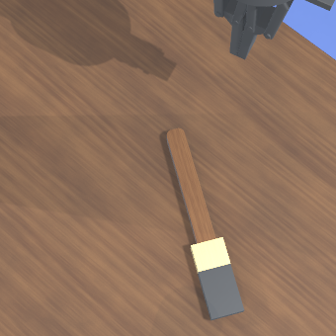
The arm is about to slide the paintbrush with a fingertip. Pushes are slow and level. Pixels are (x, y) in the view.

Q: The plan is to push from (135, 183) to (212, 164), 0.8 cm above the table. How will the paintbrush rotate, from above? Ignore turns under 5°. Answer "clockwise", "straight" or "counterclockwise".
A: clockwise
